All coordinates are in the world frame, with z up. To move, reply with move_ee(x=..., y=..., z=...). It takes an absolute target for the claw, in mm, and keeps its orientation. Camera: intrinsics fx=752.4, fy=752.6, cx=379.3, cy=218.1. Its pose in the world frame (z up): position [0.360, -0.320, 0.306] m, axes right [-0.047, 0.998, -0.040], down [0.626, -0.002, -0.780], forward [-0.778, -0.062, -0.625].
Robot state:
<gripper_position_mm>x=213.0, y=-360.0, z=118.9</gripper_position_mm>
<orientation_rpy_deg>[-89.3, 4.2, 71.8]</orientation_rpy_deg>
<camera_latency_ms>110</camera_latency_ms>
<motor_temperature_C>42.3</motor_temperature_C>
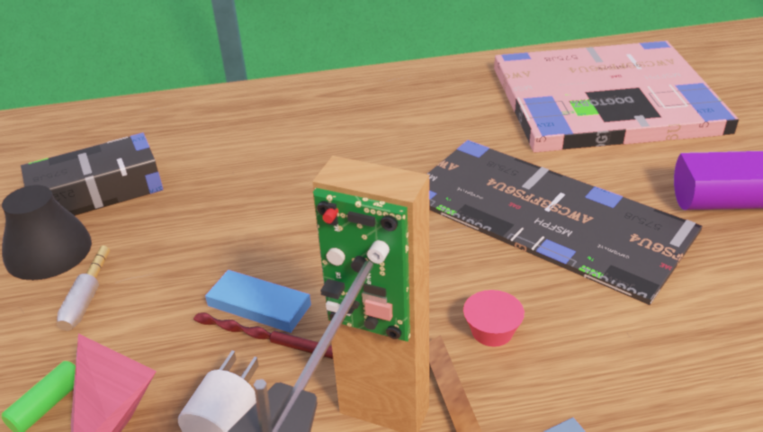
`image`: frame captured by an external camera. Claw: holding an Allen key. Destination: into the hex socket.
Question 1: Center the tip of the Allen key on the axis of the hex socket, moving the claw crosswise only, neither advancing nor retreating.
move_ee(x=213.2, y=-359.3, z=119.1)
